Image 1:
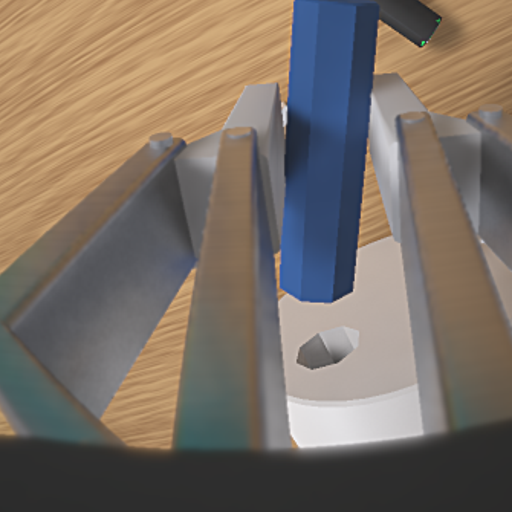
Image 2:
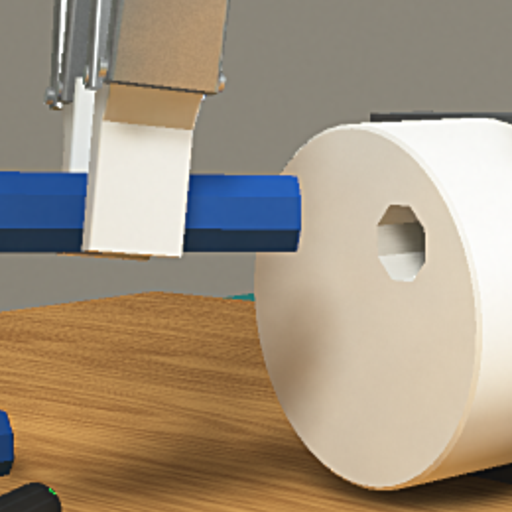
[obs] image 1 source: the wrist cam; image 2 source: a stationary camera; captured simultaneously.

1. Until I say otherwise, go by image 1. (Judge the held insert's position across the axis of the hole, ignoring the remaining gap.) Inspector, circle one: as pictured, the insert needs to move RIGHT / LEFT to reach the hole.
Left
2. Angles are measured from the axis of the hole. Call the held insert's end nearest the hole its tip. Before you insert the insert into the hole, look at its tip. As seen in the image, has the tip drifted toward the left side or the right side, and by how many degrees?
The left side, 24 degrees
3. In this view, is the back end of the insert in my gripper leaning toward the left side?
No
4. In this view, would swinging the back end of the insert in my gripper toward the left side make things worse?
No
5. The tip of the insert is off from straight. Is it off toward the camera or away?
away
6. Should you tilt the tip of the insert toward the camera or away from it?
toward
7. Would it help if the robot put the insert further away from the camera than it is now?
Yes
